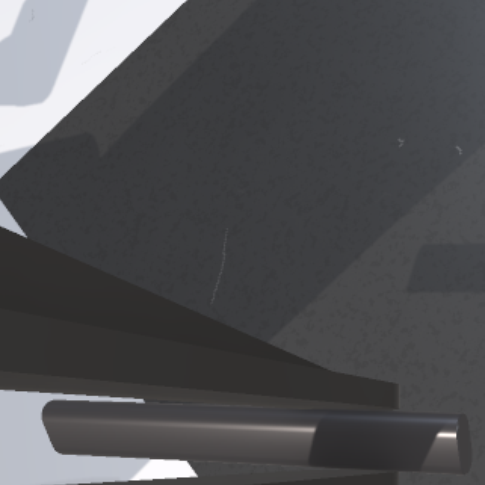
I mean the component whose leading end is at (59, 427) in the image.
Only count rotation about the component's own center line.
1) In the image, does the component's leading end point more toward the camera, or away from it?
Away

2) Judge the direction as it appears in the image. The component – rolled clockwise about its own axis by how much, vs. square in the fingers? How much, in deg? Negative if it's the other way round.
-28
